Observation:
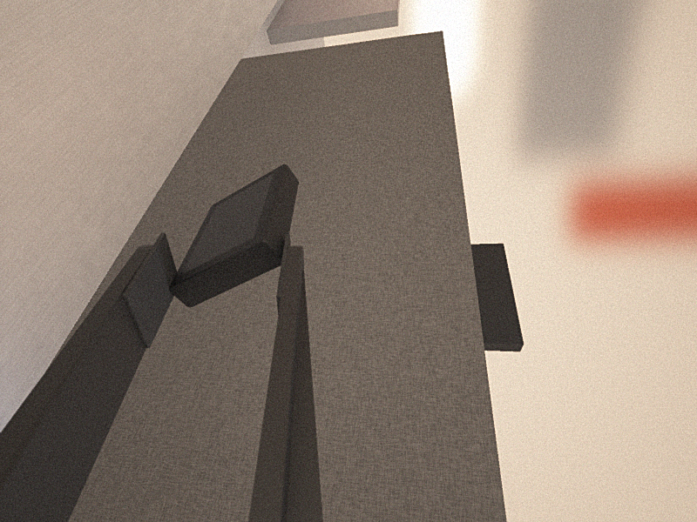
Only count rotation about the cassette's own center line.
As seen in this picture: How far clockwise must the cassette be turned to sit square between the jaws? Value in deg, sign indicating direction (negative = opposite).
+32
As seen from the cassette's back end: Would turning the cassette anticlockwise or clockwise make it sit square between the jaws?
Clockwise
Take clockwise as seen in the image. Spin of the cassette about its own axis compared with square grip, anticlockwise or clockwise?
Anticlockwise
